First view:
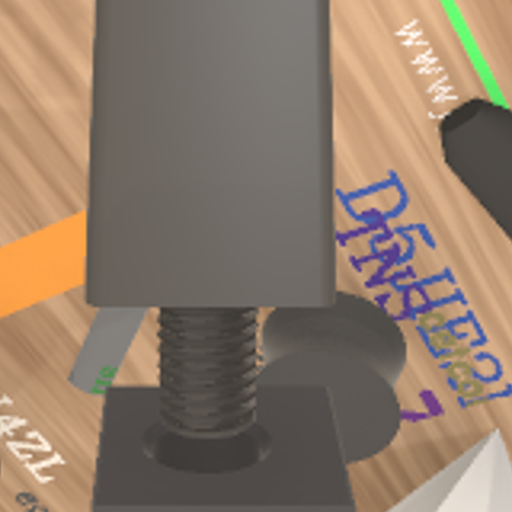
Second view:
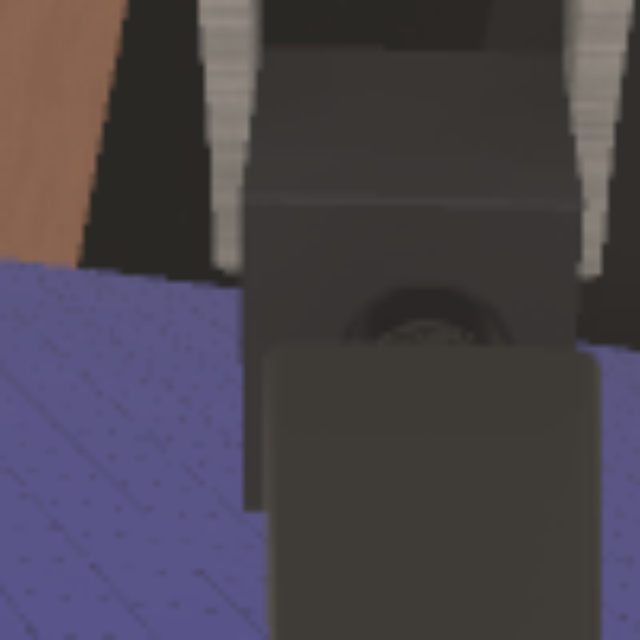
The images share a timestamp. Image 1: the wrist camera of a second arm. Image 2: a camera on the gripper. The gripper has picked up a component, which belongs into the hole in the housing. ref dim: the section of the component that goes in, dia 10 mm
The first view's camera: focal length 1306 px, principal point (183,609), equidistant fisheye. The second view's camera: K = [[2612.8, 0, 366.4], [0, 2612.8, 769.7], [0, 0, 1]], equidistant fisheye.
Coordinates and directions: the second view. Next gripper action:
It's lined up and straight, so slide it straight in.
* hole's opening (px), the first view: (206,441)
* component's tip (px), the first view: (207,418)
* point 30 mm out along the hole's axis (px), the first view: (209,154)
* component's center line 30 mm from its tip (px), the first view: (209,127)
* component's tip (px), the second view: (427,377)
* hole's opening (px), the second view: (427,360)
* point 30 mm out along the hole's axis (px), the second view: (430,572)
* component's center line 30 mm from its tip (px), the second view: (430,594)
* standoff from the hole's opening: 2.6 mm
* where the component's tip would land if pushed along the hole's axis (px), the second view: (427,360)
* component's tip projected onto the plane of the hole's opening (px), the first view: (206,441)
